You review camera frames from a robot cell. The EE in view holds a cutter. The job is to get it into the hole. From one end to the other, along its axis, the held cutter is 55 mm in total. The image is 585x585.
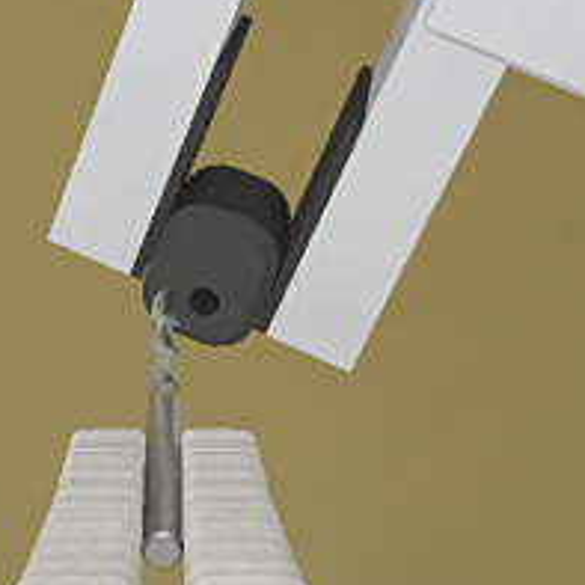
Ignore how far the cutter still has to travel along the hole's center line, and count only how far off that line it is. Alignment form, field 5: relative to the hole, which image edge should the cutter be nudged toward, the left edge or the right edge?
Right edge

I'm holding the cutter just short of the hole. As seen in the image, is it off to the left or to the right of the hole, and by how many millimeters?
To the left, 5.0 mm

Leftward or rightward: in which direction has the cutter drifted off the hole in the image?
Leftward

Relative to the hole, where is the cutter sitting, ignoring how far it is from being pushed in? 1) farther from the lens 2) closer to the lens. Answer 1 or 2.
2

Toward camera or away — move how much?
1.6 mm away from the camera.

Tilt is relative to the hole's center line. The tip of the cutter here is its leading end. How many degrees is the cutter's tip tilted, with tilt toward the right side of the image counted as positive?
-9°

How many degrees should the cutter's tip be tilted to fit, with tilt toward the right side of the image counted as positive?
9°

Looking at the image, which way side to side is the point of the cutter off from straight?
Left

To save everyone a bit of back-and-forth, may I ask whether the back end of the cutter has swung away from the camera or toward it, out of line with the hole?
Toward
